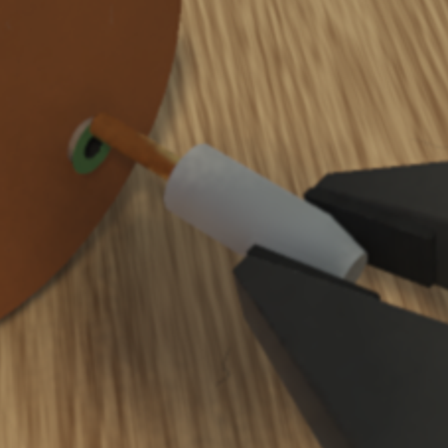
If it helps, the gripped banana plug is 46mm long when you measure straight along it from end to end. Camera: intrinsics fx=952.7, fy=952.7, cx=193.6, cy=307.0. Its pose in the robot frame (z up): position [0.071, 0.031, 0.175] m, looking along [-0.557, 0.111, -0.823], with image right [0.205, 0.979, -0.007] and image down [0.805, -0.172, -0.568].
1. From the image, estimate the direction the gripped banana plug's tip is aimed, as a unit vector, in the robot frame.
[-0.78, -0.63, 0.00]

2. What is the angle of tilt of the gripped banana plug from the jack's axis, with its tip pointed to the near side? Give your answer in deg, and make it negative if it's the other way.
0

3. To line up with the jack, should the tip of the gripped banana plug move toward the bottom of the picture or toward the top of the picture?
Down

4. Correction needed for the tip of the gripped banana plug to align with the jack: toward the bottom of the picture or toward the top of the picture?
Down

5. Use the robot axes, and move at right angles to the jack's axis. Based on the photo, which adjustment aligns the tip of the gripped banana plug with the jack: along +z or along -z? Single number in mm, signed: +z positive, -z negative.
-5.7

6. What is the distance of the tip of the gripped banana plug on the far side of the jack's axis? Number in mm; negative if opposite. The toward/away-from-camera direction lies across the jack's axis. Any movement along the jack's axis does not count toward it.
-4.7

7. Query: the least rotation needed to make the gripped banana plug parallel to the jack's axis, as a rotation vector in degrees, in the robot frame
[0, 0, 0]

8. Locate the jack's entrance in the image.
[93, 145]

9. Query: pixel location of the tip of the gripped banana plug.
[96, 122]

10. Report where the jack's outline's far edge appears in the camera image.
[100, 149]

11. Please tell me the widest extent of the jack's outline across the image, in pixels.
29

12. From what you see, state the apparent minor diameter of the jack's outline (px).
15

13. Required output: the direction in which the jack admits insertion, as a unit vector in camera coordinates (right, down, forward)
[-0.78, -0.52, 0.36]

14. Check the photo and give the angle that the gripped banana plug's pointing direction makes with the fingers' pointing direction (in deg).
15

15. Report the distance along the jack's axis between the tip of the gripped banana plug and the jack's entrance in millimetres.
1.2 mm

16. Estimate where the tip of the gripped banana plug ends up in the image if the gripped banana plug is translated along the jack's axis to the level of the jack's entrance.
[90, 119]

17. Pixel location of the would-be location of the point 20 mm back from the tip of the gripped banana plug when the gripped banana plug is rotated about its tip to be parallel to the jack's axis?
[199, 184]
